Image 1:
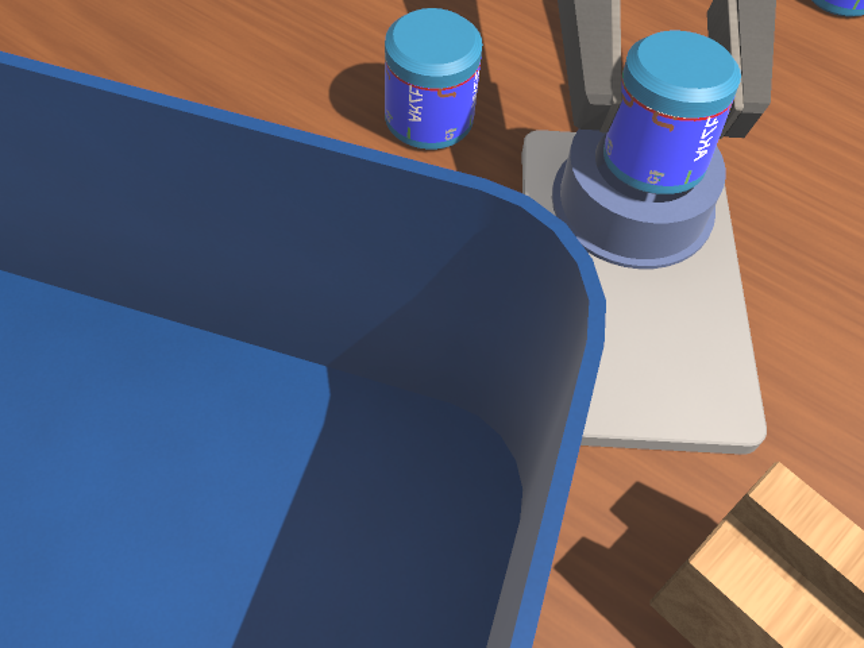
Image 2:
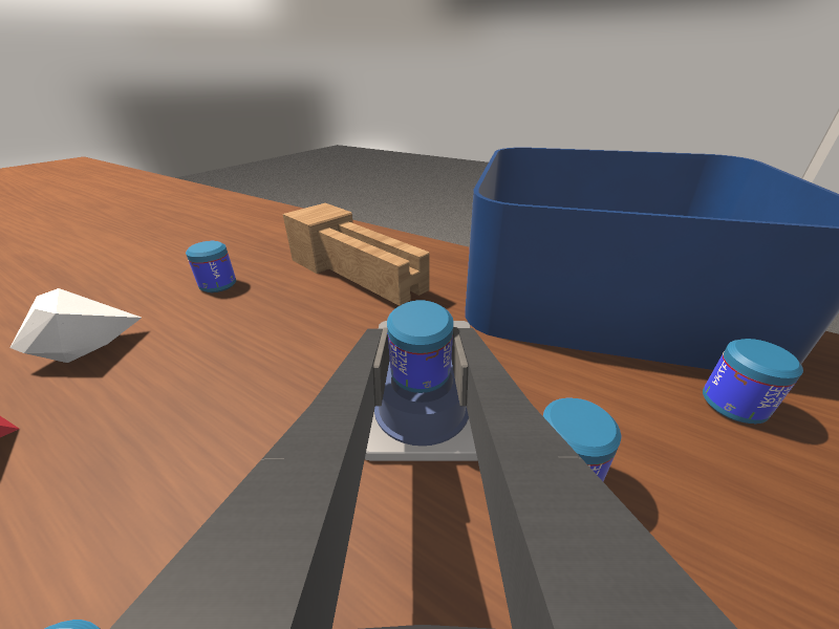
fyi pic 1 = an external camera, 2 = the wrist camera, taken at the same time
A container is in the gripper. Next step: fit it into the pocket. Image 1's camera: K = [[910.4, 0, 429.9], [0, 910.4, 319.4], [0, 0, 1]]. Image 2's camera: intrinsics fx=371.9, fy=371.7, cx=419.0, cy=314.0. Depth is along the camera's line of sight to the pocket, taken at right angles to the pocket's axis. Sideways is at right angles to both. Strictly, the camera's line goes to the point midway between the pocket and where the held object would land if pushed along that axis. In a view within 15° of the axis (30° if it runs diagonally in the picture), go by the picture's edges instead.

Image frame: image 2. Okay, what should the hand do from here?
Tilt the container's upper end 6° away from the viewer, pivoting on its bottom. Shift the container 1 mm to the right and 2 mm toward the viewer. Then guide it straight in.
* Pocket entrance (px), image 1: [647, 161]
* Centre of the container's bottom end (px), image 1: [652, 164]
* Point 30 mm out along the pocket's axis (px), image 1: [682, 67]
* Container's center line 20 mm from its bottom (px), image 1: [674, 96]
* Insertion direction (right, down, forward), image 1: [-0.04, 0.53, 0.85]
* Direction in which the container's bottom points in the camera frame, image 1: [-0.05, 0.62, 0.78]
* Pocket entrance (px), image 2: [422, 379]
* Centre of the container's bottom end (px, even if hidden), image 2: [420, 372]
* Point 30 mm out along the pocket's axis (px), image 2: [421, 319]
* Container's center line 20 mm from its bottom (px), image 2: [420, 337]
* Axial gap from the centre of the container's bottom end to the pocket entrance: 2 mm
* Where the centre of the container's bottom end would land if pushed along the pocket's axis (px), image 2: [420, 375]
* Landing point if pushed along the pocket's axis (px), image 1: [651, 169]
